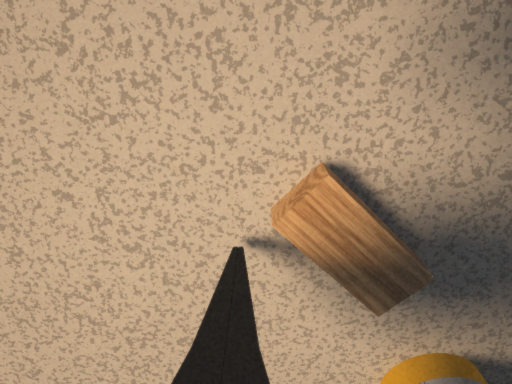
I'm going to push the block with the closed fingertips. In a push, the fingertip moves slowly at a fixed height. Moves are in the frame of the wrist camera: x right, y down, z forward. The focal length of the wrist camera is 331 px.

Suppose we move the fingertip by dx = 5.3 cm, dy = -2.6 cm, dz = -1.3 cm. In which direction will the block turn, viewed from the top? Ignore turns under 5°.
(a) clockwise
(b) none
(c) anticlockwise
a

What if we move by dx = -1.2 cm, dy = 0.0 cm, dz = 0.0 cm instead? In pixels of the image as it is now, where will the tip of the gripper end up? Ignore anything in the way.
(212, 249)
